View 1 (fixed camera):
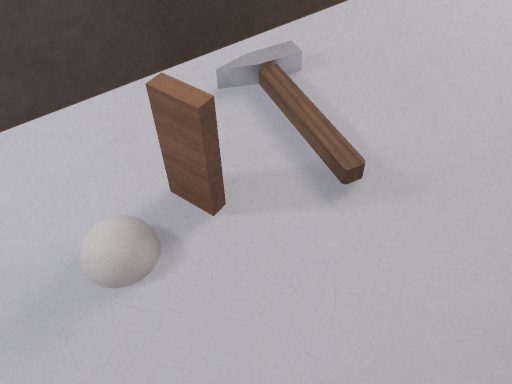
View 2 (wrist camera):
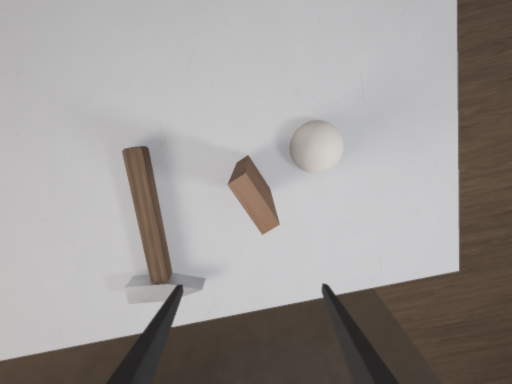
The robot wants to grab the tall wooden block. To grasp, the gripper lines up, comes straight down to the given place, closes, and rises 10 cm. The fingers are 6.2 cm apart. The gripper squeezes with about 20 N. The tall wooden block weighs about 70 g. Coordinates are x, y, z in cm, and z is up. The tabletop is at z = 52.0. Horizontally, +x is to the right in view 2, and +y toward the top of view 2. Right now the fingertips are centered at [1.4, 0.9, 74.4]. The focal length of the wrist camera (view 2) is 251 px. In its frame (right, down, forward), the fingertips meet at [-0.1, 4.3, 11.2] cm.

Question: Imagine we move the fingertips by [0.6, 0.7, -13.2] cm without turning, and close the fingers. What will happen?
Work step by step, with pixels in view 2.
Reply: Open fingertips: [226, 193] and [291, 193]
Their height above the table: 9.3 cm
Way in: clear.
The fingers overlap it by 3.1 cm from their tips.
Width at the pads: 2.7 cm
Once gripped, the pads press on it head-on.
Weight: about 70 g
Center of mass: [253, 187], 0.2 cm horizontally from the middle of where it's gripped
The pads can hold that.
Answer: It's held firmly, and lifts cleanly.
